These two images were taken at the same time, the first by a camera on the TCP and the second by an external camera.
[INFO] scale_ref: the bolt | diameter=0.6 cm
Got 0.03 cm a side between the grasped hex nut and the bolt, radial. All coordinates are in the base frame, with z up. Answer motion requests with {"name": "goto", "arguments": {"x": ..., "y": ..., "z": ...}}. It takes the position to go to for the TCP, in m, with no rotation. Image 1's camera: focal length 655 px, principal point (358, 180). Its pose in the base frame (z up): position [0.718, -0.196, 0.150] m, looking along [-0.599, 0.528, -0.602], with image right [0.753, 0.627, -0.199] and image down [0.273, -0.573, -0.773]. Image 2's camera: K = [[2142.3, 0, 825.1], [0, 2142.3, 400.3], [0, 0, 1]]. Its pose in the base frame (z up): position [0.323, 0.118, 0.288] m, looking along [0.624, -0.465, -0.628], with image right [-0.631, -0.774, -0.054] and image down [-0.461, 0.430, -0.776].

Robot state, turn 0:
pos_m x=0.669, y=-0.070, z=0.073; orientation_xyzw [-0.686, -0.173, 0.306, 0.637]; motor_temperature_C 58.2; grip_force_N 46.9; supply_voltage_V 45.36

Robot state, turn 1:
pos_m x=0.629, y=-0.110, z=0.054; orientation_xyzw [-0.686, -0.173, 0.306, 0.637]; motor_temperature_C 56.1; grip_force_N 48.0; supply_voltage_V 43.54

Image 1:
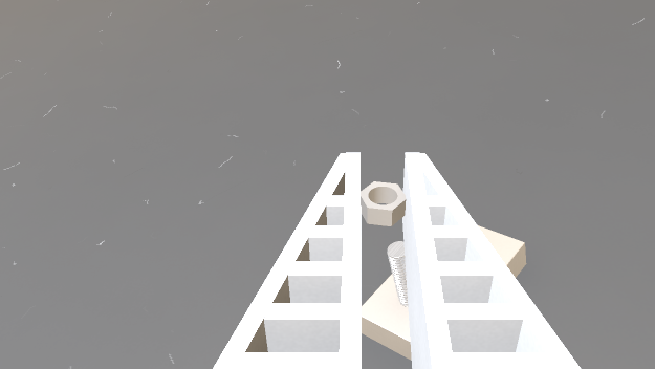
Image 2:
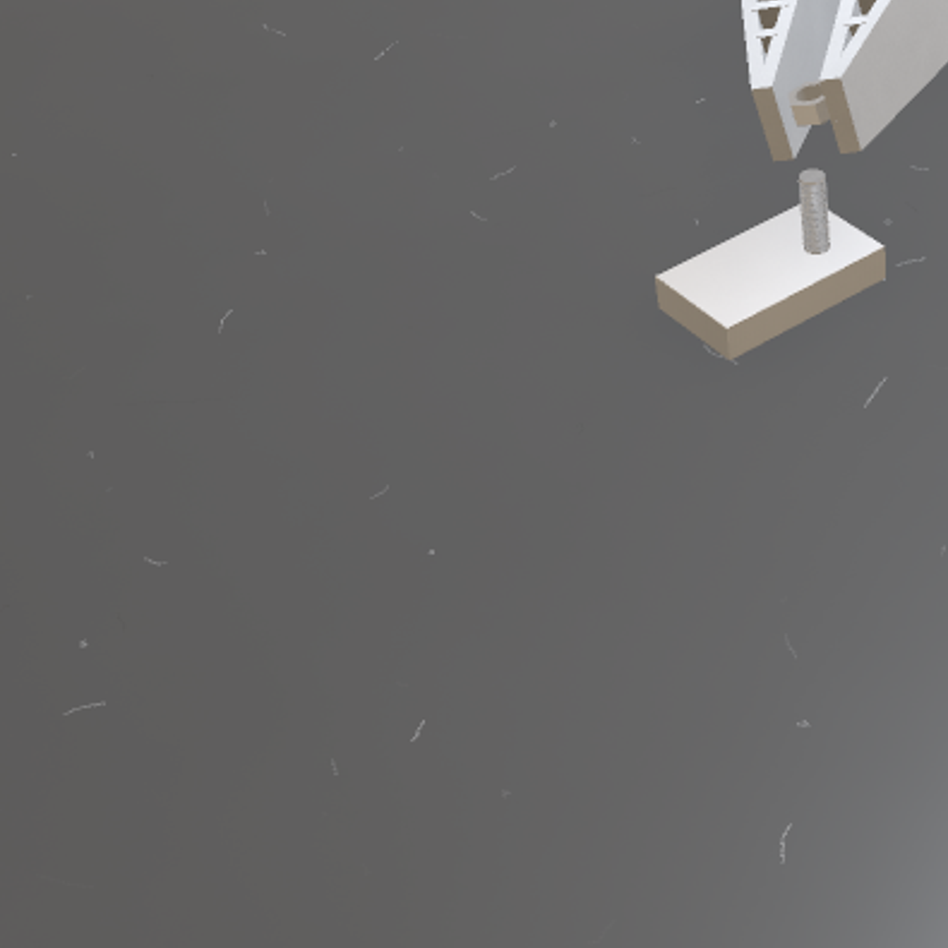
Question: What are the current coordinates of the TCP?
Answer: x=0.629, y=-0.110, z=0.054
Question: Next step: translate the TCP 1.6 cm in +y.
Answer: {"name": "goto", "arguments": {"x": 0.629, "y": -0.094, "z": 0.054}}
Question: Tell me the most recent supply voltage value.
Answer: 43.54 V
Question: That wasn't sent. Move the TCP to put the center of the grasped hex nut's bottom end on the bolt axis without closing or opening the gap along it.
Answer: {"name": "goto", "arguments": {"x": 0.629, "y": -0.107, "z": 0.054}}
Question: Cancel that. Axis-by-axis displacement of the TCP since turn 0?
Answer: x=-0.040, y=-0.040, z=-0.019
